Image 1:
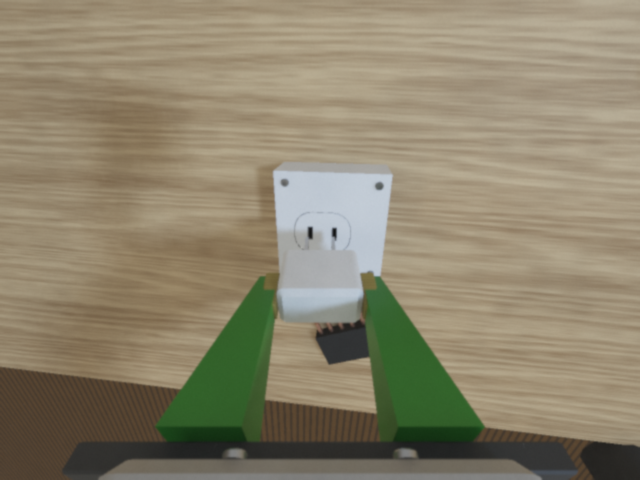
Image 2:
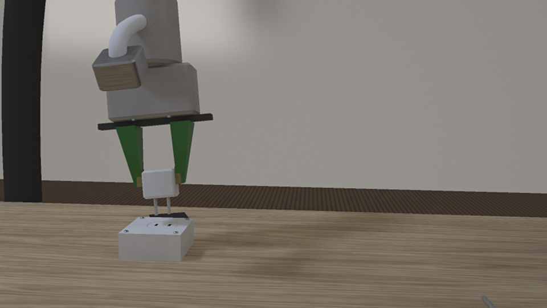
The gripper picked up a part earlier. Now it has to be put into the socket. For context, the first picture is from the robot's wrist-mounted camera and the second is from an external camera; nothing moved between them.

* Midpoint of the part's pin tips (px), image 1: (320, 241)
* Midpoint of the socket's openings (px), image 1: (322, 233)
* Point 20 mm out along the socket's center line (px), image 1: (317, 251)
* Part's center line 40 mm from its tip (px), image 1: (320, 303)
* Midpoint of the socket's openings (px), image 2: (163, 224)
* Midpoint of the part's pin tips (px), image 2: (162, 214)
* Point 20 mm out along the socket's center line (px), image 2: (162, 204)
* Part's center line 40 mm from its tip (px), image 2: (159, 172)
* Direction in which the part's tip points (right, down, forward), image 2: [0.09, 1.00, -0.05]
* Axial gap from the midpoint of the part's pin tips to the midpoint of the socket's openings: 0.0101 m
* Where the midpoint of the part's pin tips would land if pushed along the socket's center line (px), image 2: (163, 224)
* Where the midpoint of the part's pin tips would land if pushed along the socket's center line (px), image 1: (322, 233)
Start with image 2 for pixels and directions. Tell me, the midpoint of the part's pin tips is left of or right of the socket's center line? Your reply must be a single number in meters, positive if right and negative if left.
0.0000
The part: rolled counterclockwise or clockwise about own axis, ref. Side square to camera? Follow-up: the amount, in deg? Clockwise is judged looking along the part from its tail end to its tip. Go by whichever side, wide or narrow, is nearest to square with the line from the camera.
Unclear from this view: probably between 31 degrees clockwise and 0 degrees. I'd look again from closer, or from another side.
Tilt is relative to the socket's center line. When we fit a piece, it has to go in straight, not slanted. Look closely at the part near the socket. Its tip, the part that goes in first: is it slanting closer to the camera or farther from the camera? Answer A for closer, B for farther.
A
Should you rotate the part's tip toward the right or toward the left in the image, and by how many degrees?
Toward the left, 3°
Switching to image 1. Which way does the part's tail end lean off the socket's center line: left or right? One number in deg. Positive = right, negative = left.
+8
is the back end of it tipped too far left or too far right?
right
